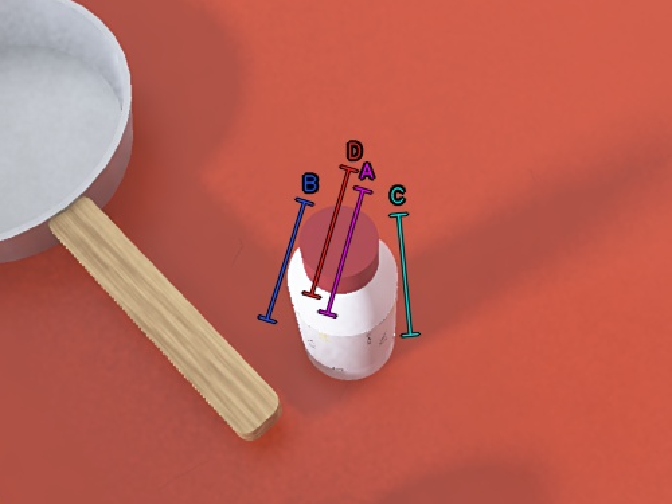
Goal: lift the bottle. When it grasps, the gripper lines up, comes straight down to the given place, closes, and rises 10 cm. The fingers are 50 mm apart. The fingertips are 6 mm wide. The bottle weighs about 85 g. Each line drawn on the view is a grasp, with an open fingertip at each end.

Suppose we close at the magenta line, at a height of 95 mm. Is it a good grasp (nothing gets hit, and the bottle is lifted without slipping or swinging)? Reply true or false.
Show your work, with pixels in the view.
Open fingertips: [327, 313] and [362, 189]
Way in: clear.
The fingers overlap it by 7 mm from their tips.
Width at the pads: 27 mm
Once gripped, the pads press on it head-on.
Weight: about 85 g
Center of mass: [345, 300], 2 mm horizontally from the middle of where it's gripped
The pads can hold that.
Answer: true
